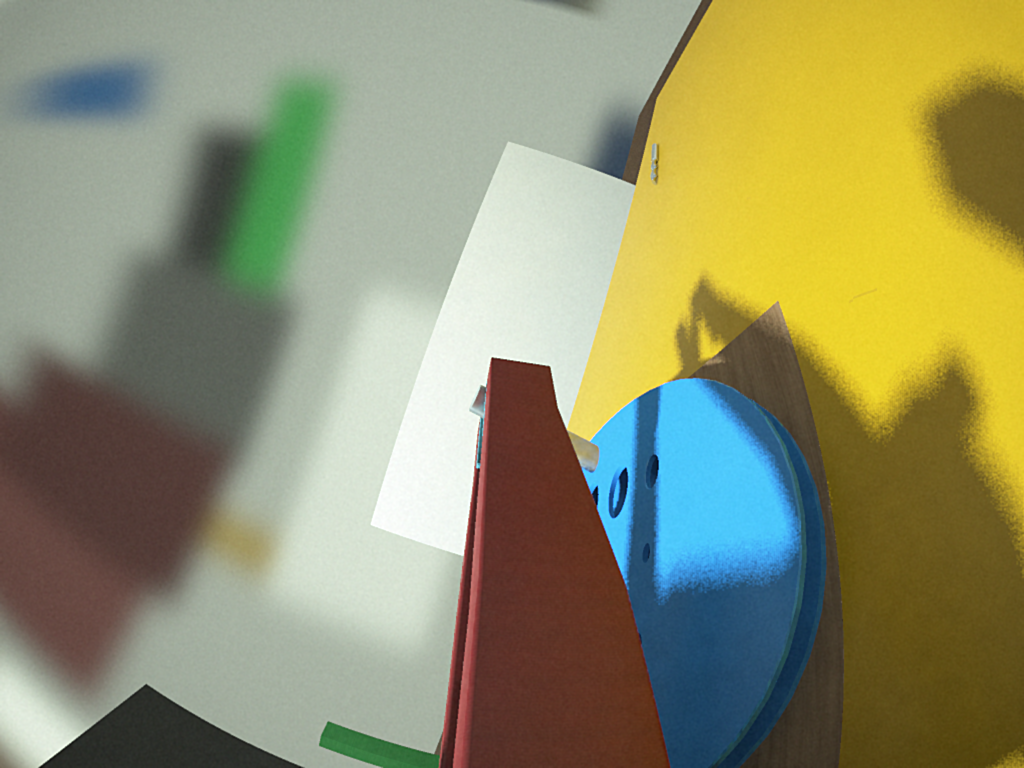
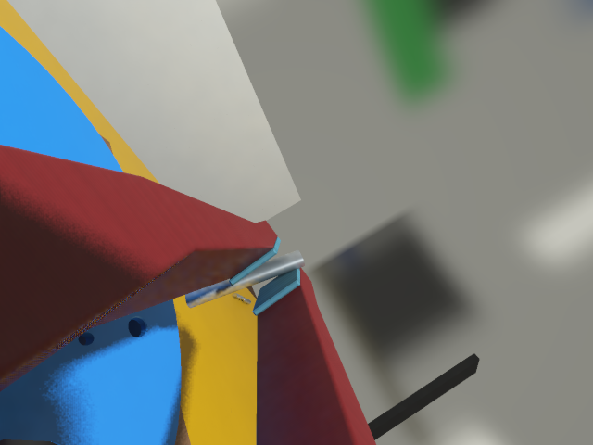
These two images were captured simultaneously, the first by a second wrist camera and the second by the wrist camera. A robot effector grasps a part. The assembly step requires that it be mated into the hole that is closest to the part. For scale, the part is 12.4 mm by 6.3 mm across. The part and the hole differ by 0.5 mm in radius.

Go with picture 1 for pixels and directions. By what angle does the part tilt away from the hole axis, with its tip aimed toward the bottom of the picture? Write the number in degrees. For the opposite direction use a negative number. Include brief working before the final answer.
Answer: Tip at [594, 458]
30 mm back along its center line: [513, 417]
If it were straight, that would be at [512, 422]
The difference has a component of 4.9 px toward the top of the picture
At about 3.25 px/mm, that's 4.9 / 3.25 = 1.5 mm
Its back end leans asin(1.5 / 30) = 3° that way, so its tip points toward the bottom of the picture
Answer: 3

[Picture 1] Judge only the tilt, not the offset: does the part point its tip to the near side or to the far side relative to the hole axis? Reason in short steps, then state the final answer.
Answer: If it were straight, the part would be seen about 65° from end-on
It's seen about 68° from end-on
Its back end leans 68 - 65 = 3° to the far side, so its tip points to the near side
Answer: near side

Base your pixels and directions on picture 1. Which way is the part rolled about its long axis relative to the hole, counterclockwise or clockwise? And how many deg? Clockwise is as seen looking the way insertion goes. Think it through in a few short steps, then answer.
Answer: Across its tip, its midline runs from [588, 464] to [599, 452]
Matched to the hole, that would run from [588, 462] to [599, 454]
So it's rolled about 17° counterclockwise
Answer: counterclockwise, 17°

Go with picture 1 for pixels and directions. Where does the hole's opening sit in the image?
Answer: [651, 470]

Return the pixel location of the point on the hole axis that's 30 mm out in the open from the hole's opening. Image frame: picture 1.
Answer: [578, 437]

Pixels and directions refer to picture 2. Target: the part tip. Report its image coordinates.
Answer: [189, 298]

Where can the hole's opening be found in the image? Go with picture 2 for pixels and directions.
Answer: [138, 326]

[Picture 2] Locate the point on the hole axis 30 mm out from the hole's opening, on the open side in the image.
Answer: [215, 298]

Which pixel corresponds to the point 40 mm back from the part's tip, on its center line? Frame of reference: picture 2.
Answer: [292, 261]

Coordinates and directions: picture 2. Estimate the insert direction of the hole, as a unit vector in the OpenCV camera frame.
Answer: [-0.94, 0.34, -0.05]

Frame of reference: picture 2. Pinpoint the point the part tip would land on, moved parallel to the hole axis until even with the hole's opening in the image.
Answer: [132, 319]

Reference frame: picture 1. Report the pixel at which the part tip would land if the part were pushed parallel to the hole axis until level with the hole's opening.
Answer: [645, 481]
